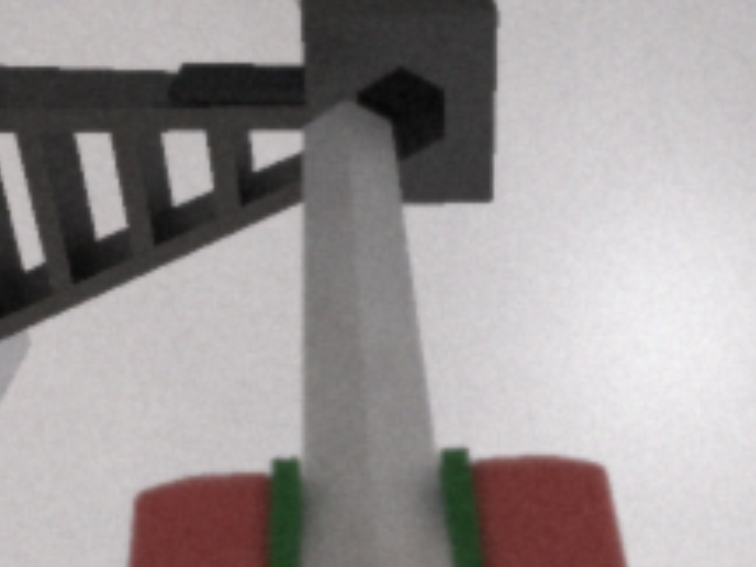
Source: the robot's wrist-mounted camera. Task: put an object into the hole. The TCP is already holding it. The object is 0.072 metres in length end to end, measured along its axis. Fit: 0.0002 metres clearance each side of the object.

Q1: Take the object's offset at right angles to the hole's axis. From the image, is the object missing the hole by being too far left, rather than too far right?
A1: Yes

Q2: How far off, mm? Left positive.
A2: 5.0 mm

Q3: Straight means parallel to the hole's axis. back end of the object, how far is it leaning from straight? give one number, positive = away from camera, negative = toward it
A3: -7°
